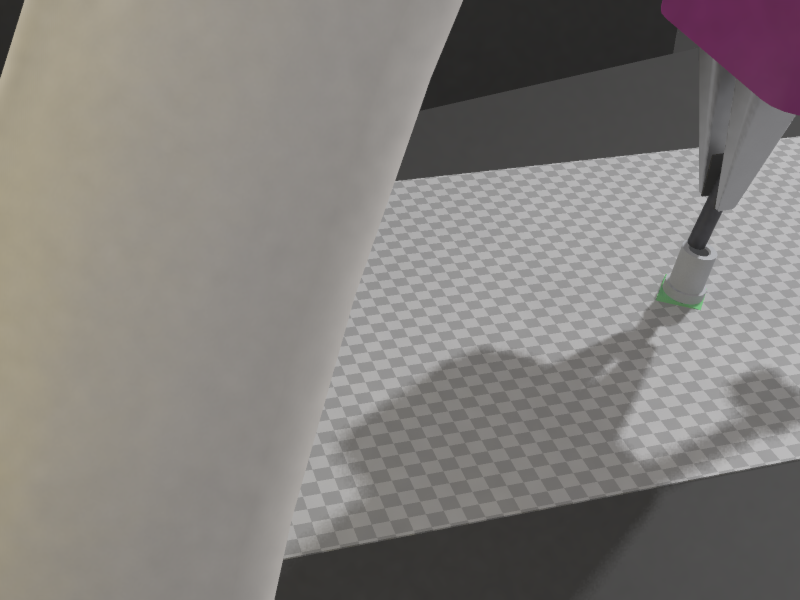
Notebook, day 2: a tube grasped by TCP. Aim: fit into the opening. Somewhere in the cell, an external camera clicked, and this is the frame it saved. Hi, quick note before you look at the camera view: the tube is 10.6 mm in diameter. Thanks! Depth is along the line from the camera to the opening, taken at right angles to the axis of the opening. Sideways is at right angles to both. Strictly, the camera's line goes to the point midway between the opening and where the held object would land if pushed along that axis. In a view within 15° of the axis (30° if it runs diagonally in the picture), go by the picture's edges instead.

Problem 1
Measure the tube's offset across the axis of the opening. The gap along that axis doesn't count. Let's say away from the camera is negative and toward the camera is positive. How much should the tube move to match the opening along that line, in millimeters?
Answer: +3.9 mm
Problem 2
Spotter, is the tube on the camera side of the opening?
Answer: No
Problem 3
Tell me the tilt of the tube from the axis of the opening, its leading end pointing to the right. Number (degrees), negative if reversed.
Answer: -3
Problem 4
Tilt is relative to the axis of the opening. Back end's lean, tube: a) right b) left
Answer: a
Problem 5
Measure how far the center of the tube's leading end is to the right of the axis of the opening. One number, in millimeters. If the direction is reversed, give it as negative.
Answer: -3.1
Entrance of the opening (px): (699,249)
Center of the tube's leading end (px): (696,243)
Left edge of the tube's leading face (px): (687,240)
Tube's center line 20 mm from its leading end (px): (709,216)
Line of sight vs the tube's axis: 57 degrees
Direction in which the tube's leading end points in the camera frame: [-0.21, 0.73, 0.65]
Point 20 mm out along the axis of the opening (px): (711,220)
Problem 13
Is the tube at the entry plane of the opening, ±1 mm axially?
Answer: Yes
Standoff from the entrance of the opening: 0.6 mm
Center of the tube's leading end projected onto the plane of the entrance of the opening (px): (695,244)
